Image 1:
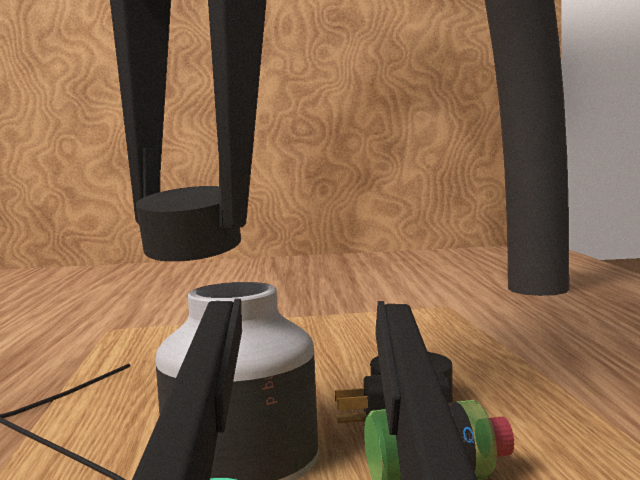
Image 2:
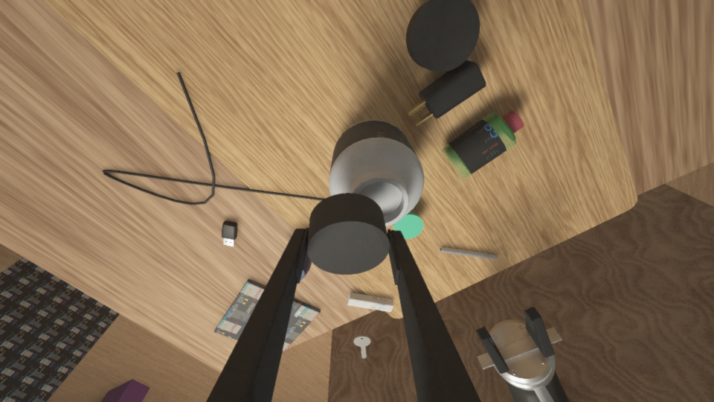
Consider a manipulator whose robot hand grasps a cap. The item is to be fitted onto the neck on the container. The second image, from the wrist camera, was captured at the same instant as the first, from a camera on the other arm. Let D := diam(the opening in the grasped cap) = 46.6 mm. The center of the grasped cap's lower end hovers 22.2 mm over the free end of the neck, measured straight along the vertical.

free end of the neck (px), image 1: (232, 290)
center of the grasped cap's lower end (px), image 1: (193, 245)
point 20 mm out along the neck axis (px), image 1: (230, 251)
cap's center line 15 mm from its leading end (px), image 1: (189, 217)
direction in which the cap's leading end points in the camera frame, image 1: [0.08, 0.95, 0.31]
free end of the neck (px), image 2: (379, 204)
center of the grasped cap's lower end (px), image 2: (346, 221)
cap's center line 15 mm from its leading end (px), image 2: (347, 238)
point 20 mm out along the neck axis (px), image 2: (382, 219)
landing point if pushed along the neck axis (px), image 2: (347, 204)
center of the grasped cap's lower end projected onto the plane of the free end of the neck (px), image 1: (195, 286)

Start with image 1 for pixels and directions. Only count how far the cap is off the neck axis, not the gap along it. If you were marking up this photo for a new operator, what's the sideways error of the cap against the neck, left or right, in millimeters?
Left, 18.5 mm

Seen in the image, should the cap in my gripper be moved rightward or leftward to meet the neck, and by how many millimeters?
Rightward, 18.5 mm

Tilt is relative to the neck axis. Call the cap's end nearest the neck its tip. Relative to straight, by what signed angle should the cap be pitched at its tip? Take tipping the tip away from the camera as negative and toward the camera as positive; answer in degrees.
+10°

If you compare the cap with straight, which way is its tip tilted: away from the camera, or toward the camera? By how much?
Away from the camera, 10 degrees

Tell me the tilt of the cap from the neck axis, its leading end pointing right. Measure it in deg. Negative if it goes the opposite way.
4

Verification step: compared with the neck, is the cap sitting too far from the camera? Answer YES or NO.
YES

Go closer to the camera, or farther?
Closer.

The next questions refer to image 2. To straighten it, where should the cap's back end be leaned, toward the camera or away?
It should be leaned toward the camera.

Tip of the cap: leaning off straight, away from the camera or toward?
Toward

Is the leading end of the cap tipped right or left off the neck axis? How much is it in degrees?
3 degrees left

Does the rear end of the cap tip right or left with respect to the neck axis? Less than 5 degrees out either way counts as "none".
none
